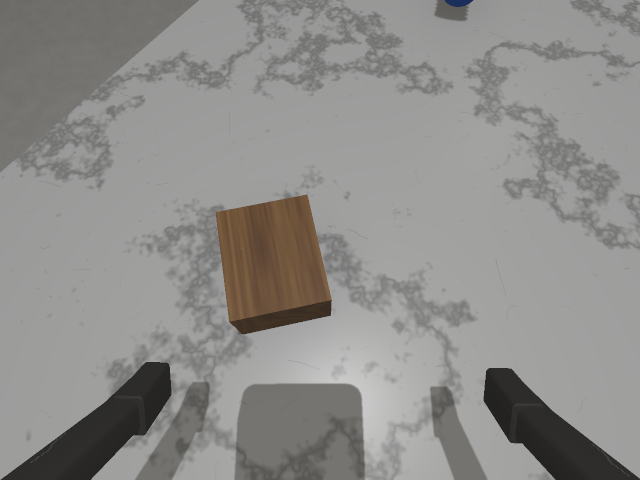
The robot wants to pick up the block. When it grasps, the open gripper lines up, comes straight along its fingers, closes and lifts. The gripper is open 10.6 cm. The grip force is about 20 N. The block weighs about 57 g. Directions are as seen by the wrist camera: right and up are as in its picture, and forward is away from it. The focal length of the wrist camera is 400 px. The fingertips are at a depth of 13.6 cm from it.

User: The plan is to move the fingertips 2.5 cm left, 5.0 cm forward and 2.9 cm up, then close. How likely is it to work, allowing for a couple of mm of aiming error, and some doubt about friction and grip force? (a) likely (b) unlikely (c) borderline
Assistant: b

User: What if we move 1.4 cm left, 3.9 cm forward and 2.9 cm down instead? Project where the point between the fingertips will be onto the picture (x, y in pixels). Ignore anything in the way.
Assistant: (293, 415)

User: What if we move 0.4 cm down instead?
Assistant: (327, 394)
